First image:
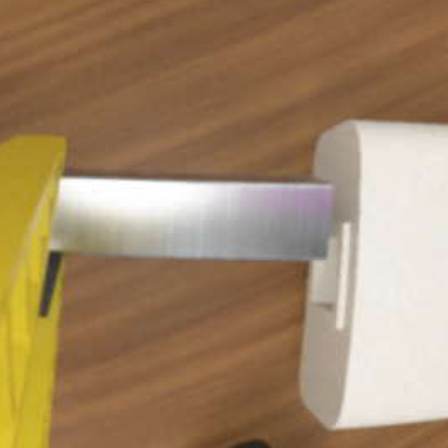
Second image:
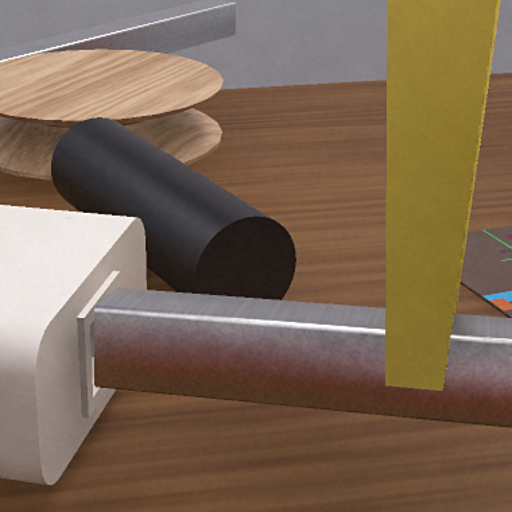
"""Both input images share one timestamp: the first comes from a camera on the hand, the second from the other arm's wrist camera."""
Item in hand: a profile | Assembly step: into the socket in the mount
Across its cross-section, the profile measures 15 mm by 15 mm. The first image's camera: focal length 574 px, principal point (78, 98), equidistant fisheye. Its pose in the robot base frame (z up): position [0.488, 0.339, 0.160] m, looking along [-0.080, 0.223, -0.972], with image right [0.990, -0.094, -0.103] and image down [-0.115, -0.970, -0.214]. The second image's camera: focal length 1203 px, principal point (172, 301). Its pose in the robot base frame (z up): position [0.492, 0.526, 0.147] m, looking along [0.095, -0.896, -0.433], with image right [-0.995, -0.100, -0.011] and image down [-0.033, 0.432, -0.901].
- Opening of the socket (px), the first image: (324, 272)
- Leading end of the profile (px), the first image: (317, 216)
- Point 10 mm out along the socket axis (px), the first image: (280, 271)
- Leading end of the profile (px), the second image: (107, 336)
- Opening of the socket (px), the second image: (104, 343)
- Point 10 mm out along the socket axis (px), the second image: (154, 349)
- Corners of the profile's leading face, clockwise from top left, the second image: (94, 306), (119, 286), (119, 364), (94, 388)
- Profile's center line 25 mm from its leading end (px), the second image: (243, 348)
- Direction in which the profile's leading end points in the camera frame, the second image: [-0.97, -0.08, 0.24]
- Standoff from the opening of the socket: 0.48 cm
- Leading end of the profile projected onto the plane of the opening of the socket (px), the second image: (82, 333)
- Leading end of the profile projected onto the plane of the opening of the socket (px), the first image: (339, 216)
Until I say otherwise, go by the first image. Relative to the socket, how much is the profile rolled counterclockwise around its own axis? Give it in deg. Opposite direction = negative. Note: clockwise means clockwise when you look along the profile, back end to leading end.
-11
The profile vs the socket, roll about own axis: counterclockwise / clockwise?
Clockwise
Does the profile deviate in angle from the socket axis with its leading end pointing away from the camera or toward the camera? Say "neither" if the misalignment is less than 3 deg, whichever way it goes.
neither
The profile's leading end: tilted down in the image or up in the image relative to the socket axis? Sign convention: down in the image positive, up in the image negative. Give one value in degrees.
-1
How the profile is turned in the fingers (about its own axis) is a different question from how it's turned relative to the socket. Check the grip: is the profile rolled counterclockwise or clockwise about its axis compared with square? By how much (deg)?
16 deg counterclockwise
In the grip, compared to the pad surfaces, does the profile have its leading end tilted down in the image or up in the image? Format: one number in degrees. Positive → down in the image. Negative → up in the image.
0
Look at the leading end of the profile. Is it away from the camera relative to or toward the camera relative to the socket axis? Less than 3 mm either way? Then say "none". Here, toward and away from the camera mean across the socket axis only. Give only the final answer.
Toward
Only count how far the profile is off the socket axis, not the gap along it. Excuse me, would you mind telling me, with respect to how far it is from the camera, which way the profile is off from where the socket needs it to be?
Too near the camera
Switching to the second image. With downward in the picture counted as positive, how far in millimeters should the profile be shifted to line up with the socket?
+1.4 mm
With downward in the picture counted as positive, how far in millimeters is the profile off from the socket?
-1.4 mm
